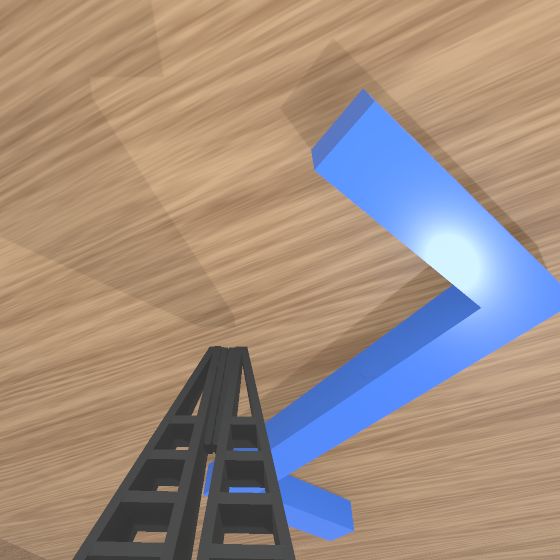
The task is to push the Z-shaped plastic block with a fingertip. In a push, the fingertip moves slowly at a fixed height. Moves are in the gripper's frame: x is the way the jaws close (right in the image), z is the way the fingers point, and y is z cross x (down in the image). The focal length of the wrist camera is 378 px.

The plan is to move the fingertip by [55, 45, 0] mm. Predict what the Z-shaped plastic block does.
It slides along with almost no turn.

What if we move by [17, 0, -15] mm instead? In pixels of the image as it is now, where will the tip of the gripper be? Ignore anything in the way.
[279, 389]

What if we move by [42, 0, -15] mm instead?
[361, 390]
